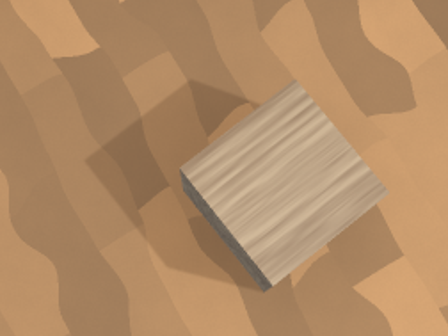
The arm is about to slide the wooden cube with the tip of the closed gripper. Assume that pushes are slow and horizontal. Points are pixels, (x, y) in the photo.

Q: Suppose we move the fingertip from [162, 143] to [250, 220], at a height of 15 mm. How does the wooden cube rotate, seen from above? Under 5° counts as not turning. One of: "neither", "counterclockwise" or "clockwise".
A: counterclockwise
